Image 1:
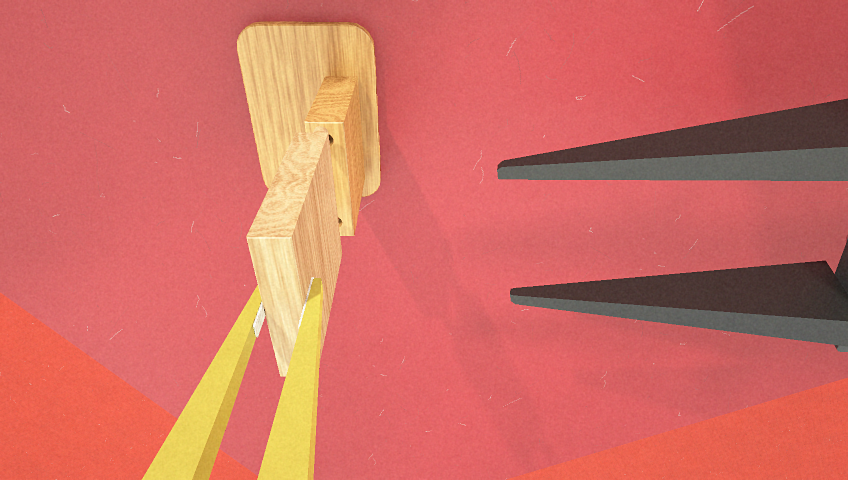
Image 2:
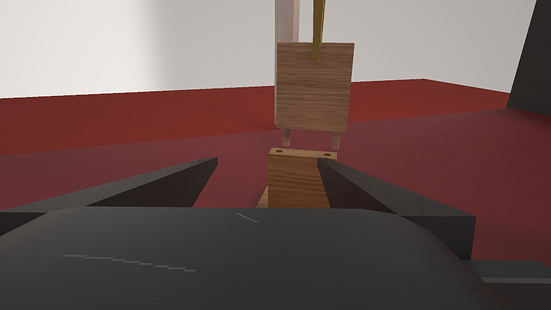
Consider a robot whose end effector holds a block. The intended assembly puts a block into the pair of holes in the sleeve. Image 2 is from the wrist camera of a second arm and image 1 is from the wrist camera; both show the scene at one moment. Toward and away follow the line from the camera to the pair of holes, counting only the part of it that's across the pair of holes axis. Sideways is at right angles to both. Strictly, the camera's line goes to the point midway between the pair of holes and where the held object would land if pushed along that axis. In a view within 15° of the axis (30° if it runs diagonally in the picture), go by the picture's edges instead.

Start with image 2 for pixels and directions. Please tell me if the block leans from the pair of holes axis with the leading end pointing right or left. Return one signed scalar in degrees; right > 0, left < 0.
0
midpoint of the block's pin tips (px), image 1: [326, 177]
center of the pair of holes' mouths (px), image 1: [331, 183]
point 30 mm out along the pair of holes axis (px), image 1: [318, 226]
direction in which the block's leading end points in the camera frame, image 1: [0.00, -0.59, 0.81]
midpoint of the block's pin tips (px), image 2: [310, 147]
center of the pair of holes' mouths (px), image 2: [302, 152]
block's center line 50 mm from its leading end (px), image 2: [313, 79]
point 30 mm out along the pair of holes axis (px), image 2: [304, 114]
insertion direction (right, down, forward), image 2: [-0.01, 0.93, 0.36]
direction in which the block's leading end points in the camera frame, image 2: [-0.01, 0.93, 0.36]
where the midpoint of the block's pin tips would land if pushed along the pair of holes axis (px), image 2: [310, 153]
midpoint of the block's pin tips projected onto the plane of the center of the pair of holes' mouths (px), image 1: [328, 171]

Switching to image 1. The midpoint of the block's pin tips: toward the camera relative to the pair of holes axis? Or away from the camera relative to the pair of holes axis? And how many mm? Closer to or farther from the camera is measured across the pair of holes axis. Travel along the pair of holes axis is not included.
toward, 5.1 mm

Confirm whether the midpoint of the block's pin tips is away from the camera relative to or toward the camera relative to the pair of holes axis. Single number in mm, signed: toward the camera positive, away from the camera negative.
5.1

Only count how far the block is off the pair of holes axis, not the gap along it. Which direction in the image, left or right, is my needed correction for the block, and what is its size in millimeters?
Right, 2.1 mm

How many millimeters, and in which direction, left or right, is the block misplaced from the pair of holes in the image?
2.1 mm, left
